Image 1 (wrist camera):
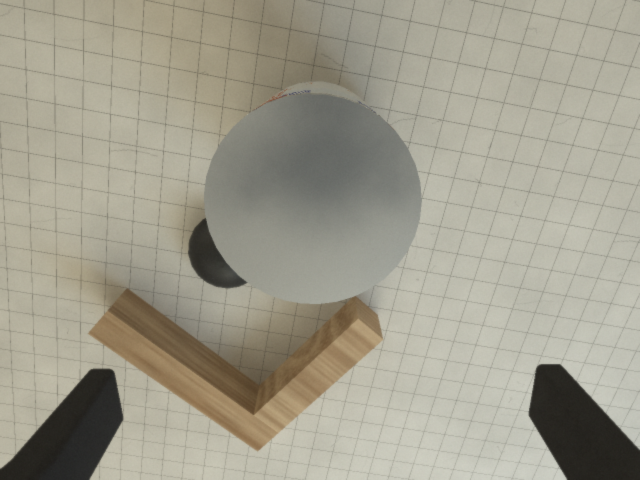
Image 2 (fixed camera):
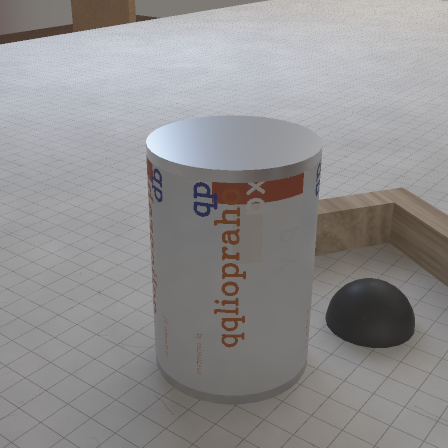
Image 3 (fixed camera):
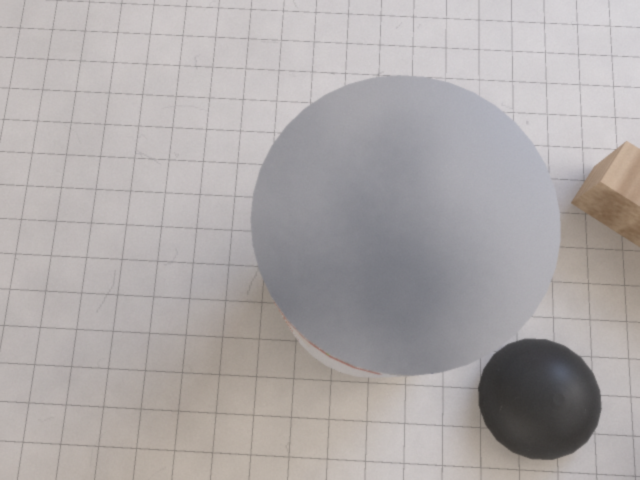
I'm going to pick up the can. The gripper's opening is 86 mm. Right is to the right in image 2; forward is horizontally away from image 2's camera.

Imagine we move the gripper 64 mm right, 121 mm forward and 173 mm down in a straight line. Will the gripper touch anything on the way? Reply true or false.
true
